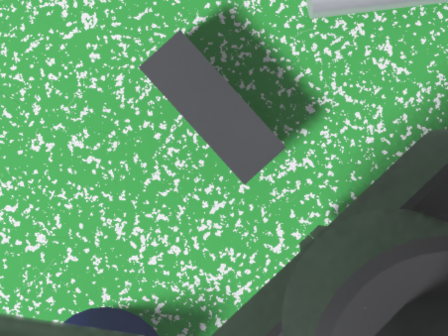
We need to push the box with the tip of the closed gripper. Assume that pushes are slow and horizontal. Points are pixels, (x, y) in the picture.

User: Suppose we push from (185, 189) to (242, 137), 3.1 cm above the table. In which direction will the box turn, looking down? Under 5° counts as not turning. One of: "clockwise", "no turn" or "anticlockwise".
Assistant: anticlockwise
